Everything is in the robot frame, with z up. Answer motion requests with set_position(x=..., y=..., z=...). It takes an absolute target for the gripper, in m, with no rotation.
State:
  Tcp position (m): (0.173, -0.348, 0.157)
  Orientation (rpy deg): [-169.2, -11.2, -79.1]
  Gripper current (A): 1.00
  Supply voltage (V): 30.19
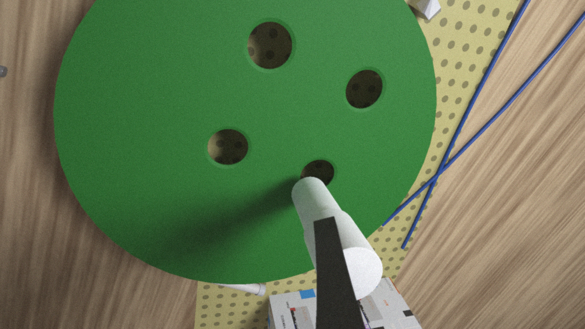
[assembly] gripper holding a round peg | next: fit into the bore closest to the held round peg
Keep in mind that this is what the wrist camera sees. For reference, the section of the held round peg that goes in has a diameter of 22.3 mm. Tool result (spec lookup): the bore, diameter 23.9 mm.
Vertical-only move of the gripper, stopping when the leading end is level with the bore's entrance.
set_position(x=0.173, y=-0.348, z=0.143)

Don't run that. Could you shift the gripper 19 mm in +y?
set_position(x=0.173, y=-0.329, z=0.157)

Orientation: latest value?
[-169.2, -11.2, -79.1]
